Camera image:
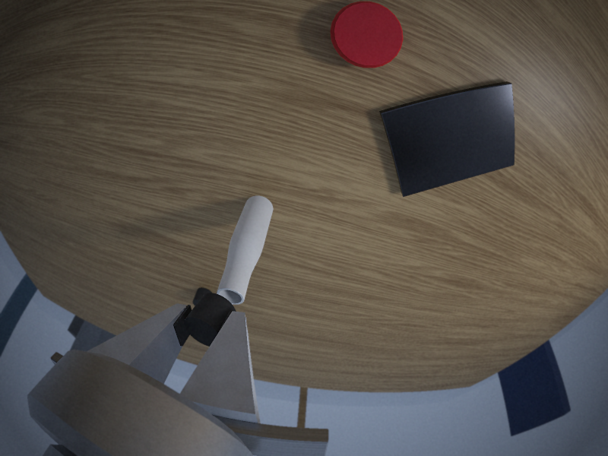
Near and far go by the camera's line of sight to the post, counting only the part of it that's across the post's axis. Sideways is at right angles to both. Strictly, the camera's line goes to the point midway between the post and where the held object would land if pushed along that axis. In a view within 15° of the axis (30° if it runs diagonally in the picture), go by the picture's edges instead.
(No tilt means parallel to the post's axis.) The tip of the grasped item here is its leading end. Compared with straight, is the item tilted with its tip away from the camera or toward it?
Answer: It's tilted with its tip away from the camera.
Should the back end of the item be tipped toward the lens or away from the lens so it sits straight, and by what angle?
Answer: Away from the lens, 8.6°
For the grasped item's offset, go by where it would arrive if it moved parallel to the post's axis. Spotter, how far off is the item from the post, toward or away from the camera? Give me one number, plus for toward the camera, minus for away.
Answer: +6.3 mm
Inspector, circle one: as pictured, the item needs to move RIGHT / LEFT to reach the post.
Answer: Right
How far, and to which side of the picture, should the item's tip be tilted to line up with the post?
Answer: 12.8° to the left
